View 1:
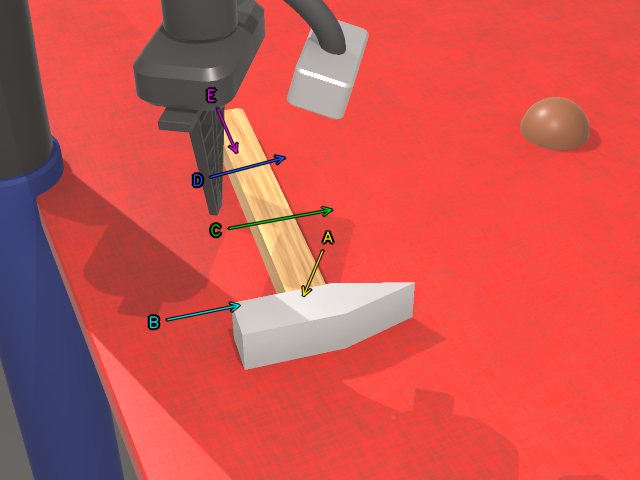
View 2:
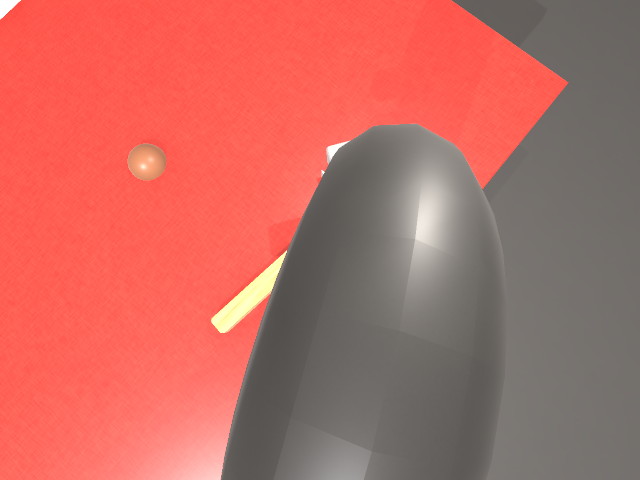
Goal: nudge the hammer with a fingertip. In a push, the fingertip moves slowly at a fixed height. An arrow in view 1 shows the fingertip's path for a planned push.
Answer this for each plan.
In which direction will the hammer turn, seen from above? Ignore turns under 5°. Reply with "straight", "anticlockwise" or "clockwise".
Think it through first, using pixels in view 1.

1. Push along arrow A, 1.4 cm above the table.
Center of mass: (303, 305)
Path: (322, 250) to (303, 295)
Looking along the push, its line passes 0.3 cm right of the center of mass.
The fingertip meets that side 58° from head-on, so it slides along it, and the force ends up right of the center of mass.
That turns it counterclockwise.
Answer: anticlockwise
